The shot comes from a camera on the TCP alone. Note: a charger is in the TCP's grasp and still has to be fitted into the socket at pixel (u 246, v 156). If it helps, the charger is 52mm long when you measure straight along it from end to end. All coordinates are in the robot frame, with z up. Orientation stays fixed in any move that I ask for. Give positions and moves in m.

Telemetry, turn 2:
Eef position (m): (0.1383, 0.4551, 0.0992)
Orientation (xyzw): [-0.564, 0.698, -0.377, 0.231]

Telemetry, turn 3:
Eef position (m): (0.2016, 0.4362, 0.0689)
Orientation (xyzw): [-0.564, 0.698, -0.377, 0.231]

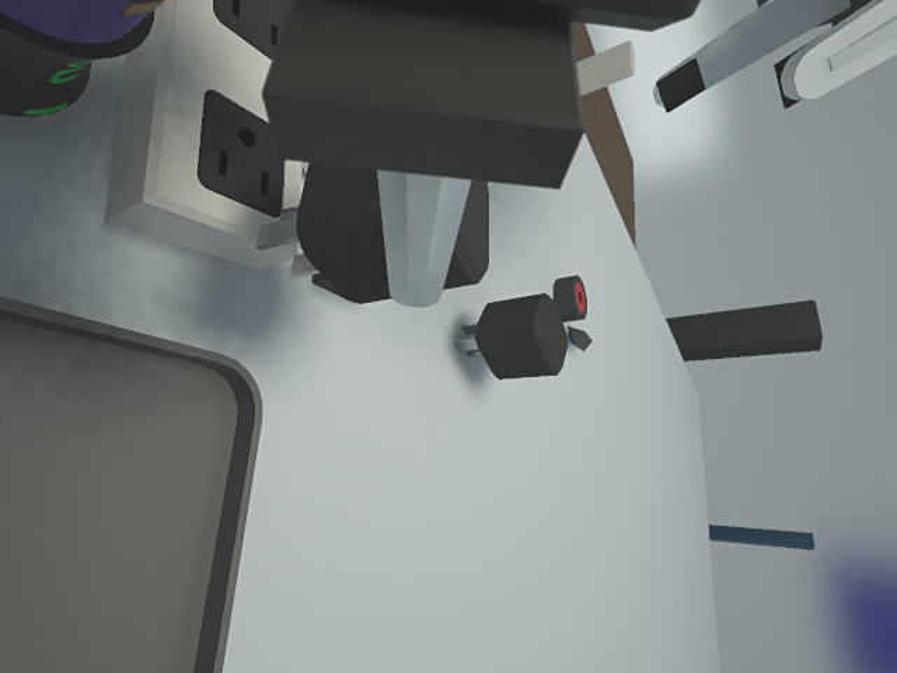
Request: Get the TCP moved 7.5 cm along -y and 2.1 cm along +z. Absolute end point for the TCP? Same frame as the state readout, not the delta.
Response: (0.2016, 0.3612, 0.0899)

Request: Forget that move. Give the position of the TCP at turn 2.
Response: (0.1383, 0.4551, 0.0992)
